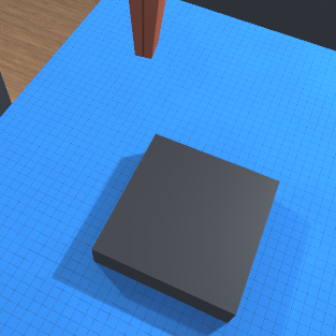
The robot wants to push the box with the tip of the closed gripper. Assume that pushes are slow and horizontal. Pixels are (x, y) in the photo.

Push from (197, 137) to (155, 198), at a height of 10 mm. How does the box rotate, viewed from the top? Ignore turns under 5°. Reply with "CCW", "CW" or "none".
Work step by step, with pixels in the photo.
In the photo, it goes mostly down.
The center of mass is at (188, 220).
The push's line passes left of the center of mass.
Pushing down, left of the center of mass, turns it counterclockwise.
Answer: CCW
